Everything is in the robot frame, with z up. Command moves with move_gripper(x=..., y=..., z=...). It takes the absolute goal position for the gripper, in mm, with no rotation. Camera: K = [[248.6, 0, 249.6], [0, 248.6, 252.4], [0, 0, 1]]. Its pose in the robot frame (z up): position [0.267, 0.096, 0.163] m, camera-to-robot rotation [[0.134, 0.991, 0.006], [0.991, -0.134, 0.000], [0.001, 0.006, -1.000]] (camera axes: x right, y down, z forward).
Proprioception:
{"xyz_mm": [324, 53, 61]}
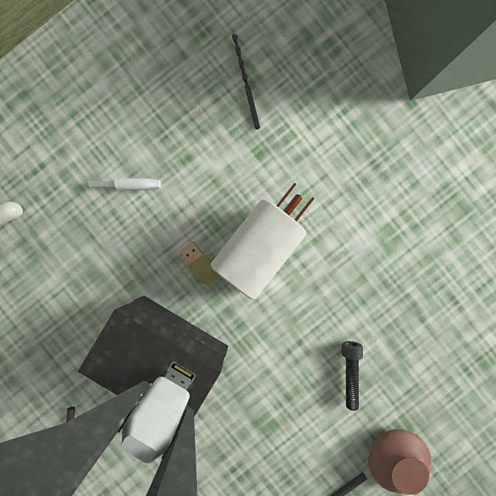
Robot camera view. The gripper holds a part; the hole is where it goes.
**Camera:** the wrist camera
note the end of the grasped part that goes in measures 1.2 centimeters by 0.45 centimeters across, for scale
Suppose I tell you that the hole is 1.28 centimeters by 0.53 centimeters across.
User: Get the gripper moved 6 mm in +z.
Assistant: move_gripper(x=324, y=53, z=67)
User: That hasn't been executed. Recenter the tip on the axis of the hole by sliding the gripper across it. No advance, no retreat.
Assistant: move_gripper(x=324, y=53, z=61)
